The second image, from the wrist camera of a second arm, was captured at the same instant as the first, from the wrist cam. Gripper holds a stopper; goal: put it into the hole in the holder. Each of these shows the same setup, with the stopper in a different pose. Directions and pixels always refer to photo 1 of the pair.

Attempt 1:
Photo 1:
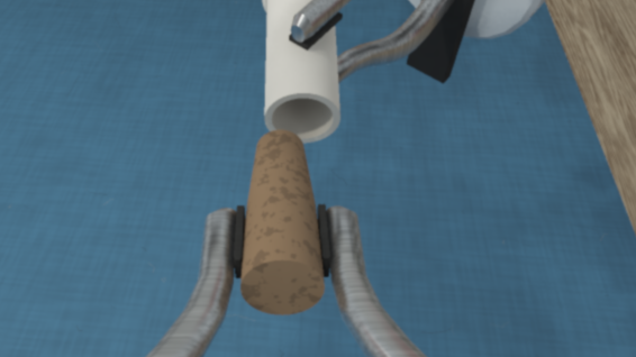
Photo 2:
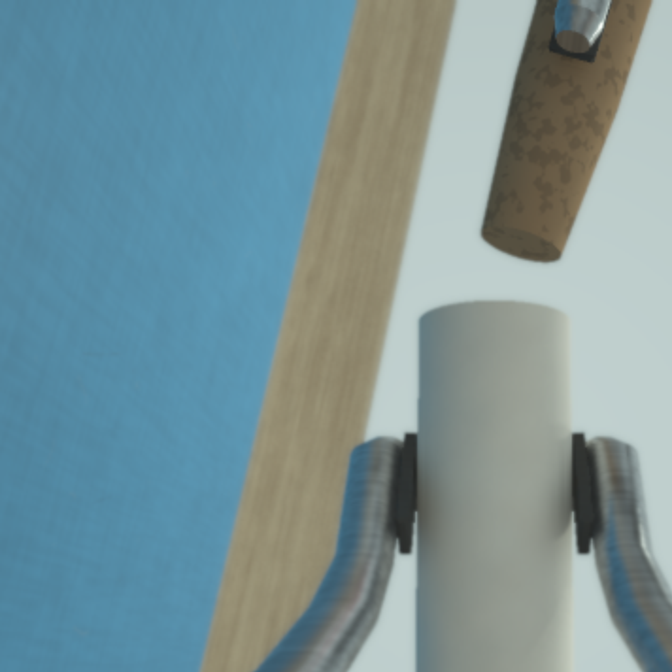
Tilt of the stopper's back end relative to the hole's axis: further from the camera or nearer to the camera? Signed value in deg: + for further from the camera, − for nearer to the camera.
-16
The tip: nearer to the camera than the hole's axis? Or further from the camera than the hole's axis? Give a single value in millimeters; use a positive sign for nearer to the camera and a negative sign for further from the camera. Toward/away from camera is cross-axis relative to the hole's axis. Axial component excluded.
3.4
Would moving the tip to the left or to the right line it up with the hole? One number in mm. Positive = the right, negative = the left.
5.2
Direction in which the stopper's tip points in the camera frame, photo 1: [0.00, -0.69, 0.72]

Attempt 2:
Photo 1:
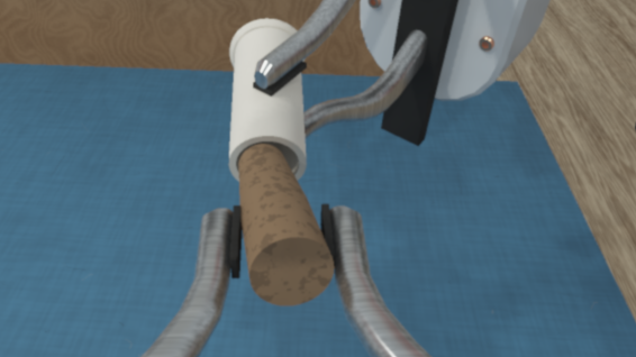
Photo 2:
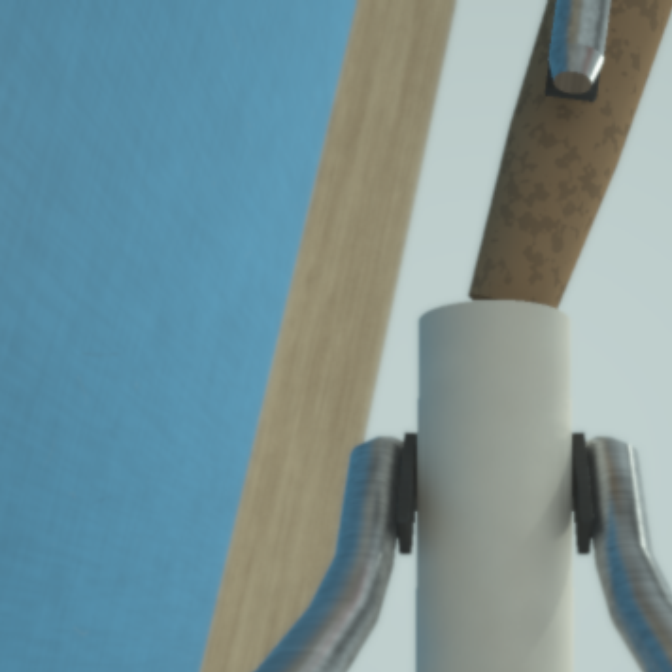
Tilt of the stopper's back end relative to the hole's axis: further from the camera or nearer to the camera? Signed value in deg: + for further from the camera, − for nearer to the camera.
-19
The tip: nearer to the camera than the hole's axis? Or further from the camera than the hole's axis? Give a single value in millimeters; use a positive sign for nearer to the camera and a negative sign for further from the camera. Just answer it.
1.8
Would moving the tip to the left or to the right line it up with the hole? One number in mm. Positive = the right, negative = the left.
1.3
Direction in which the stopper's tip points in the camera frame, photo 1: [-0.14, -0.54, 0.83]

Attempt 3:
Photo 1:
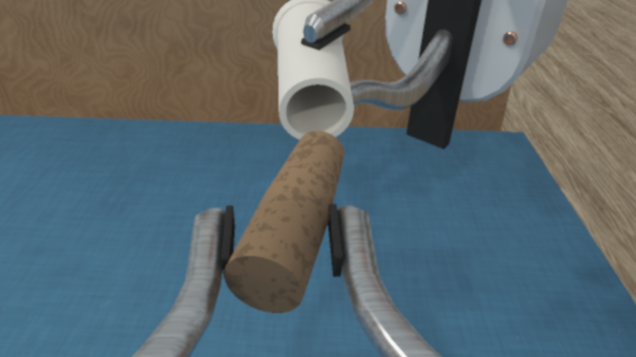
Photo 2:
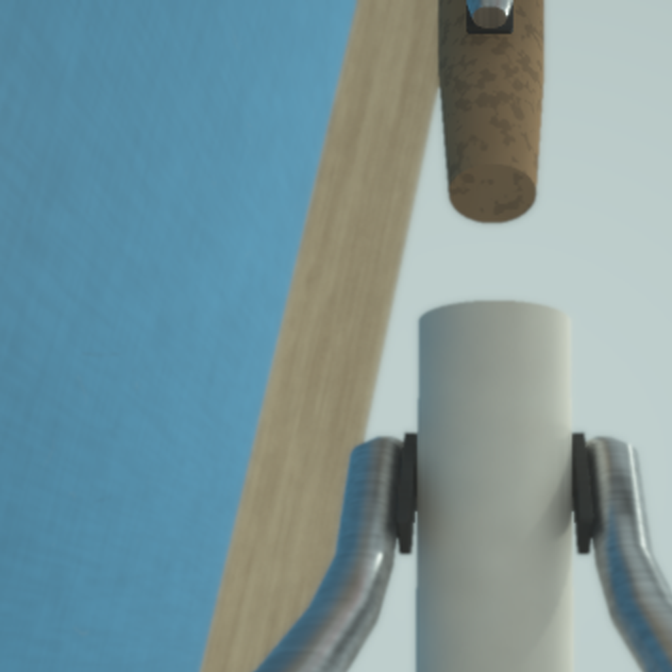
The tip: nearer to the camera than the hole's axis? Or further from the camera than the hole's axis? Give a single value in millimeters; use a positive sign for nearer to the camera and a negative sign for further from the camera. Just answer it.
-0.3
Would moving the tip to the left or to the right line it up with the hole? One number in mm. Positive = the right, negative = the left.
-0.2
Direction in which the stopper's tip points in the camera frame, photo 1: [0.30, -0.67, 0.68]

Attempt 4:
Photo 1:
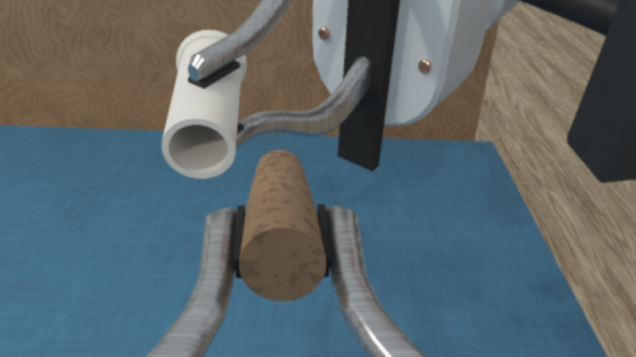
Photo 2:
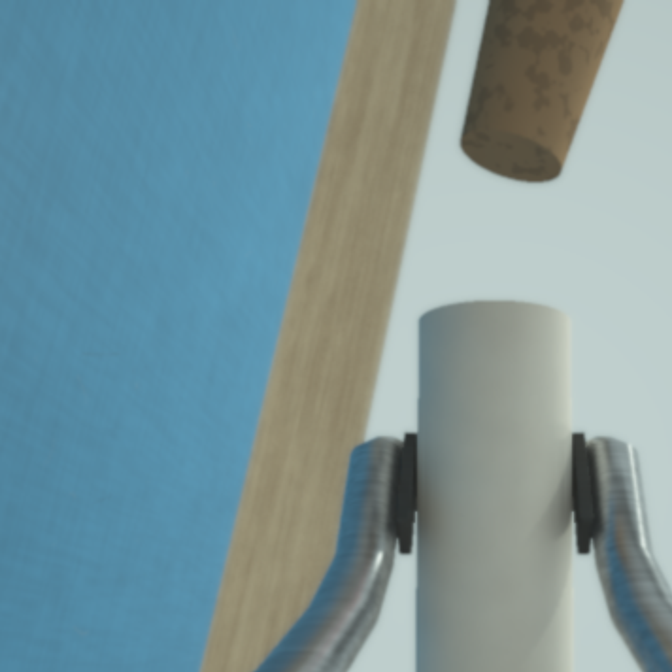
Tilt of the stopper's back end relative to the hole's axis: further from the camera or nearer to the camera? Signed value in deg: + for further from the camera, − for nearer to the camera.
-15
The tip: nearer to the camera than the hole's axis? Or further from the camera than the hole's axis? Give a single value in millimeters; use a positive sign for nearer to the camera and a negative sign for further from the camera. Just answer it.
4.0
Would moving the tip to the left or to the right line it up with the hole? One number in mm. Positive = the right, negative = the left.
-19.7
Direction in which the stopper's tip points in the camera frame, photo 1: [0.00, -0.48, 0.88]
